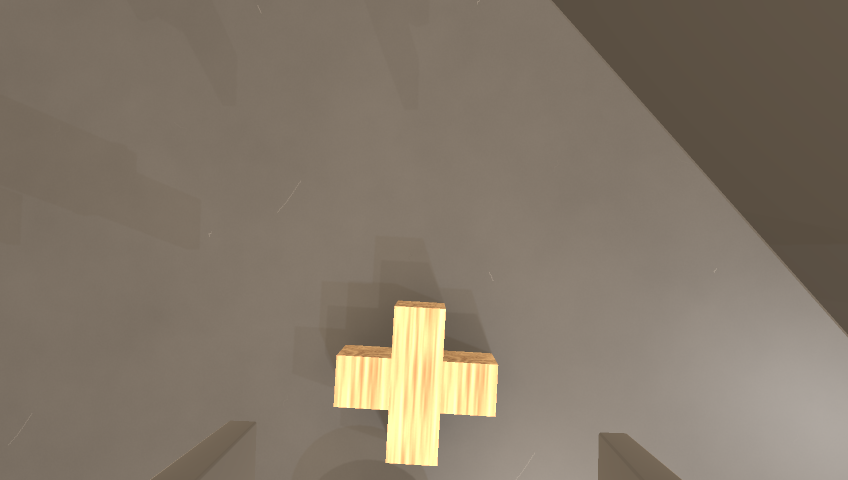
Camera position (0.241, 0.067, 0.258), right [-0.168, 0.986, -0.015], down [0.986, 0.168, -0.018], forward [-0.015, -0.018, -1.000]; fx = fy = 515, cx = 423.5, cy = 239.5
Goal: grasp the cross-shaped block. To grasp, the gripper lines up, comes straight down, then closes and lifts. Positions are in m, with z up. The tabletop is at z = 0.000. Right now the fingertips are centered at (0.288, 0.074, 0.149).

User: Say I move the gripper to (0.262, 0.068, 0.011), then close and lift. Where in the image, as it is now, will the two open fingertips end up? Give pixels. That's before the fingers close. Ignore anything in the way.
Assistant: (350, 291) and (500, 295)

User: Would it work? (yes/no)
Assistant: yes

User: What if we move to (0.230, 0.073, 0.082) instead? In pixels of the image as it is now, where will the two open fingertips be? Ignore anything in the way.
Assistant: (347, 219) and (558, 224)

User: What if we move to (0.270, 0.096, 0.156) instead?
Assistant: (367, 415) and (736, 427)
